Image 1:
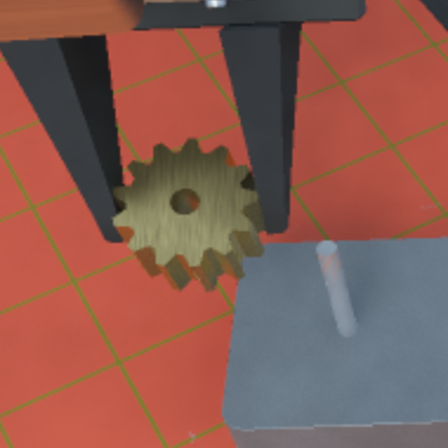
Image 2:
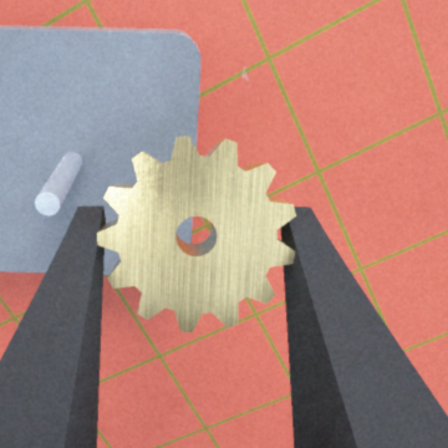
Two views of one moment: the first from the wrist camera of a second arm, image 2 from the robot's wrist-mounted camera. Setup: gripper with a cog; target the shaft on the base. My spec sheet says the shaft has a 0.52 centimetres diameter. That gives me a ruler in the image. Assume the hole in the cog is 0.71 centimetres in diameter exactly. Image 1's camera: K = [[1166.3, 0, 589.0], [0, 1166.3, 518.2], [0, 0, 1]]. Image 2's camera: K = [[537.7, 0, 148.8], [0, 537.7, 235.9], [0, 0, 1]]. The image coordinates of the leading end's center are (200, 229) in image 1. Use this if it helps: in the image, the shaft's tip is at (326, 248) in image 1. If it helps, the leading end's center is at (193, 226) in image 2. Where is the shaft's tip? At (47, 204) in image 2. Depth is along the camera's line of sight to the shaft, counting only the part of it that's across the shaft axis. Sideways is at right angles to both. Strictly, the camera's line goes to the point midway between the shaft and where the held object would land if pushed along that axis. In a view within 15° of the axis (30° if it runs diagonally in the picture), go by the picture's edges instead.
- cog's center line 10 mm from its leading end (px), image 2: (195, 233)
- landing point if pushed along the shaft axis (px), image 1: (207, 248)

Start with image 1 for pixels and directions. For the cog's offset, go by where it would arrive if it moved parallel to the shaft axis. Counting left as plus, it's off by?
28.4 mm

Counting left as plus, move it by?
-28.4 mm
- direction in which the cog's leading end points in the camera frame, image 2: [0.04, -0.15, 0.99]
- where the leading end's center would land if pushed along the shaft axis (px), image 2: (191, 214)
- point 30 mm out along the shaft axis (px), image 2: (9, 268)
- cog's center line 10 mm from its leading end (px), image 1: (189, 209)
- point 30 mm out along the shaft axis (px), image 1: (302, 158)

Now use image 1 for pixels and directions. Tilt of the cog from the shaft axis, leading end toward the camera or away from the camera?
away

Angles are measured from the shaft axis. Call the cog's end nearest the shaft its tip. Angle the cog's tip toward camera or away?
toward
